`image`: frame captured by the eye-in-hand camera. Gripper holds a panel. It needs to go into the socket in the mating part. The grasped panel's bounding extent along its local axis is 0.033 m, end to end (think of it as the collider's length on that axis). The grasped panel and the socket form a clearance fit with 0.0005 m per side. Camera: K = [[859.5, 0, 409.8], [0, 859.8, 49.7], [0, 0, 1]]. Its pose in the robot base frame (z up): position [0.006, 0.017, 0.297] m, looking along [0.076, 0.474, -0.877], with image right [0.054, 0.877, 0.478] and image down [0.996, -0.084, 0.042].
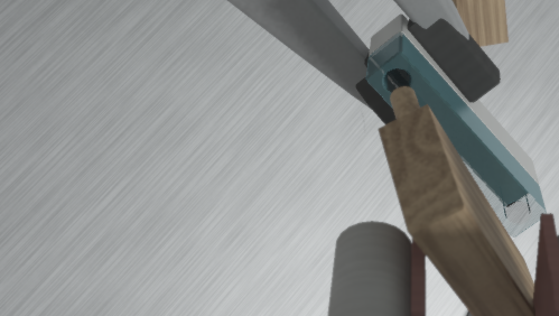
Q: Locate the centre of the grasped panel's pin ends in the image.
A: x=443, y=157
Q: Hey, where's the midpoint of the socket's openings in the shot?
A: x=459, y=149
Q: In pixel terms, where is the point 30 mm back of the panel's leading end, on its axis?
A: x=489, y=286
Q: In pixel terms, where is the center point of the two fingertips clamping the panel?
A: x=480, y=262
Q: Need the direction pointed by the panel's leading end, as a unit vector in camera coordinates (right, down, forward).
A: [-0.23, -0.61, 0.76]
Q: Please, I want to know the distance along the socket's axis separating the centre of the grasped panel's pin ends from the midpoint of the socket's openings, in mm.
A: 10.7 mm
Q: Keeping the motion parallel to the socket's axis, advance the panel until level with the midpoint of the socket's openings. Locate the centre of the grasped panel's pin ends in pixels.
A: x=441, y=132
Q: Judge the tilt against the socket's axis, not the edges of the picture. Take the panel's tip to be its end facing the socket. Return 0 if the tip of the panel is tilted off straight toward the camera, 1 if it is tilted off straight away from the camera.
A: 0
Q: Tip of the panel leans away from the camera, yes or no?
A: No
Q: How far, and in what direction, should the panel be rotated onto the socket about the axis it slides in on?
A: 14 degrees counterclockwise
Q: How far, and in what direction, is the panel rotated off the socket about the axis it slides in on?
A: 14 degrees clockwise
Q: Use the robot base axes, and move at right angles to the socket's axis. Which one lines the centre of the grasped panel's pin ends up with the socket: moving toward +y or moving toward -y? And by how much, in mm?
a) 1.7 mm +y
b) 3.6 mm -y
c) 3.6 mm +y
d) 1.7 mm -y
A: c
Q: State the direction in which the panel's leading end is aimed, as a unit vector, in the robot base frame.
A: [-0.56, 0.21, -0.80]
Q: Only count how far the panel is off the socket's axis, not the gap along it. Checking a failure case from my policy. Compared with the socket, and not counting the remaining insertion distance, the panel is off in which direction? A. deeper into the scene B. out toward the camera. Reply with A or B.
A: B
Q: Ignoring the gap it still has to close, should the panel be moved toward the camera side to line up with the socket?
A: No
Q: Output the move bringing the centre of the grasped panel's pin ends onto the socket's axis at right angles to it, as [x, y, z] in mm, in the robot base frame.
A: [3.9, 3.6, 0.7]
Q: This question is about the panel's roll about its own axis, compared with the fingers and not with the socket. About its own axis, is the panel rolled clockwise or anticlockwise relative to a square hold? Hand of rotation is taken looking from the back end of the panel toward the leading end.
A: Anticlockwise
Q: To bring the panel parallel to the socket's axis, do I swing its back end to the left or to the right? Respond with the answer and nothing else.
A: Left
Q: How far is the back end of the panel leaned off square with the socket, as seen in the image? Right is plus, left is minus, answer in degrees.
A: 11°
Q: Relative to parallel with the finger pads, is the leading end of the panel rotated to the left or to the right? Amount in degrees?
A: Left, 14 degrees
